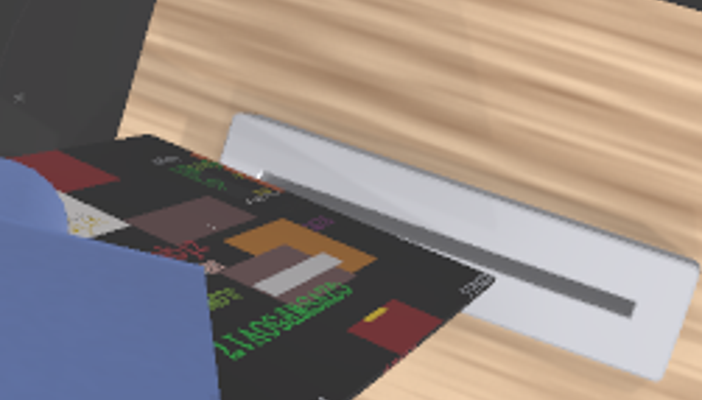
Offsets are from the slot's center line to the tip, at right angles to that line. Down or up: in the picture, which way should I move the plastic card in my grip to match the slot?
down
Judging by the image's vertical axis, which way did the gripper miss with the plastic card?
Up
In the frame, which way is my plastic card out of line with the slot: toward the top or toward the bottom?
top
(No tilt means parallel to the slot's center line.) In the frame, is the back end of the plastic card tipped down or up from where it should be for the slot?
down
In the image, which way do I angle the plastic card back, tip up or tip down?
Tip down
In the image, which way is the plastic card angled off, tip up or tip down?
Tip up
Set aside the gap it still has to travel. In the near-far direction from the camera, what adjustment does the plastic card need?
Move it nearer the camera.
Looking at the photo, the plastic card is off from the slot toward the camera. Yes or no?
No
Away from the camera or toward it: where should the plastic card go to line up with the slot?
Toward it
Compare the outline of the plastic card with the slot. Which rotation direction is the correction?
Counterclockwise
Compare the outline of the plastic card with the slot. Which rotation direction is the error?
Clockwise
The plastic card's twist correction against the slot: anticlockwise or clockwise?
The twist correction is anticlockwise.
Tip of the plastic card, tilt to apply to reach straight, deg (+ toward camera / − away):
-4.7°
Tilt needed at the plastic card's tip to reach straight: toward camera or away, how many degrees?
Away, 4.7°
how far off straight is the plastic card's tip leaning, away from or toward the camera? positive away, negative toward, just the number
-4.7°
